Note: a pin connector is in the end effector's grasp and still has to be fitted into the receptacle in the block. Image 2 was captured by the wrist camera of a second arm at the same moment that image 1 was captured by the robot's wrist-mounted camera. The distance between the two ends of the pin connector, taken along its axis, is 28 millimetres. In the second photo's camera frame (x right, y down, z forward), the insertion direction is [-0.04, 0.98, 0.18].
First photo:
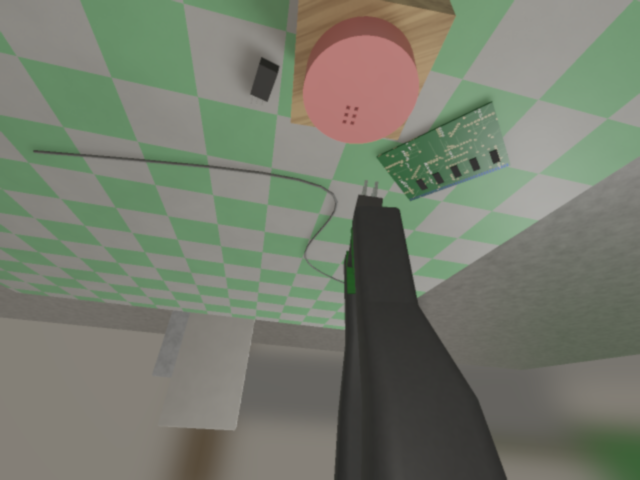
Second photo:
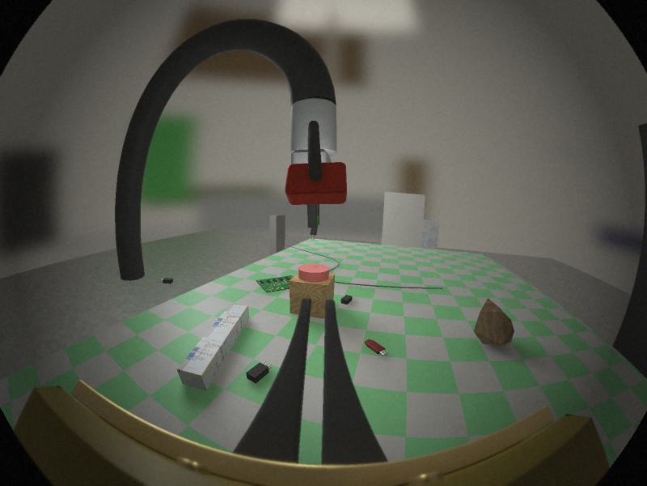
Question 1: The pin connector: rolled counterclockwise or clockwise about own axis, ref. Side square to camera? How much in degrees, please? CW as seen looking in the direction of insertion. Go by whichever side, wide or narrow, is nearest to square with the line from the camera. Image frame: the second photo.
Hard to tell from this view: probably between 68° clockwise and 17° counterclockwise. A closer look or another angle would help.
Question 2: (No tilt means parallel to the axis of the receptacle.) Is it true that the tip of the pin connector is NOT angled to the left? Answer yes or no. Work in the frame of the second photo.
no
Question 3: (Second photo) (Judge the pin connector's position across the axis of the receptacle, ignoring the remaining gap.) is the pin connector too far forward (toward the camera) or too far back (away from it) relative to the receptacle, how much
too far forward, 1.0 mm
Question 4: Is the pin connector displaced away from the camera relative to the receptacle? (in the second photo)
No
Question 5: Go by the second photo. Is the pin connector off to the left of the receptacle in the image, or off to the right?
It's off to the left.
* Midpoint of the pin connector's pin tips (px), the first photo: [369, 187]
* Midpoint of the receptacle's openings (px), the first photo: [350, 115]
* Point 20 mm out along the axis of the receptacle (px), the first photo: [350, 148]
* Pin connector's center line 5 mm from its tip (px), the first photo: [368, 199]
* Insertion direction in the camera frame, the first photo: [0.06, -0.86, 0.51]
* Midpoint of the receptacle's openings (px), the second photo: [316, 266]
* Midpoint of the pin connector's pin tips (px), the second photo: [312, 239]
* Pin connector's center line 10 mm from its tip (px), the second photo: [313, 232]
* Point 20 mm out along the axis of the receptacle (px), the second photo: [316, 253]
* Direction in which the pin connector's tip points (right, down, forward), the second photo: [-0.15, 0.99, 0.08]
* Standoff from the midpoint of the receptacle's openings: 41.2 mm
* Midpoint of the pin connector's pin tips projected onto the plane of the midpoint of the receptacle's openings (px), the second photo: [311, 266]
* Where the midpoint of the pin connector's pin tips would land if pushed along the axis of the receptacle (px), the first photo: [366, 112]
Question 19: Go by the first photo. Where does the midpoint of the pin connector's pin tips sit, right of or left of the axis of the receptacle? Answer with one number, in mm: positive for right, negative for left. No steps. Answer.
6.9
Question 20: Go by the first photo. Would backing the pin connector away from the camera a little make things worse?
No
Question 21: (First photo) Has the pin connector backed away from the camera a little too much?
No
